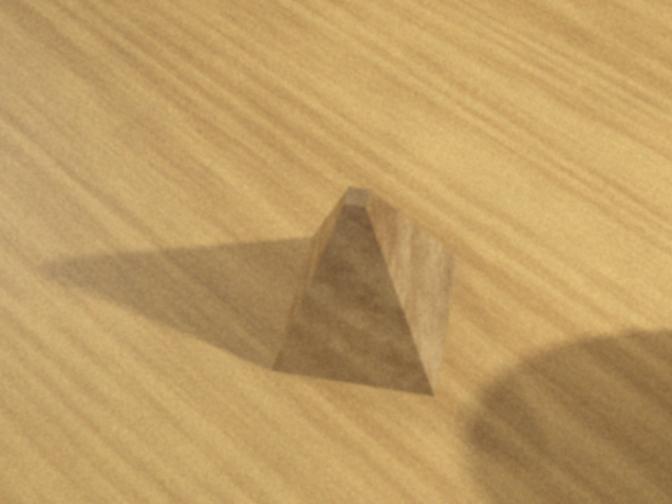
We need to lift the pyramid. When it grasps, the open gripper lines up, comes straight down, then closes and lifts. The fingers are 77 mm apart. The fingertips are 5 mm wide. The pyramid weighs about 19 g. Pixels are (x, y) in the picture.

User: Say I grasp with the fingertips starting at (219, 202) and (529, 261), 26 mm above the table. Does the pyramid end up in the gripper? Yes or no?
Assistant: Yes
